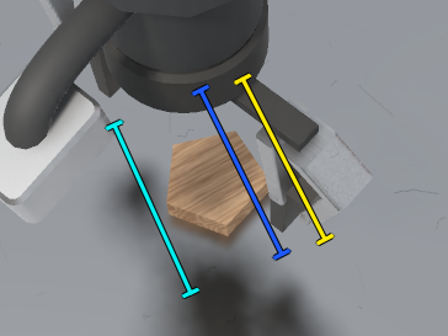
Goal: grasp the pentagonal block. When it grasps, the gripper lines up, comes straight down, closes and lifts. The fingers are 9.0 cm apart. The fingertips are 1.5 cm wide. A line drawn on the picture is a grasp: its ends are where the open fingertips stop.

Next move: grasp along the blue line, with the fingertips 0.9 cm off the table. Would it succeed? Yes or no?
Yes
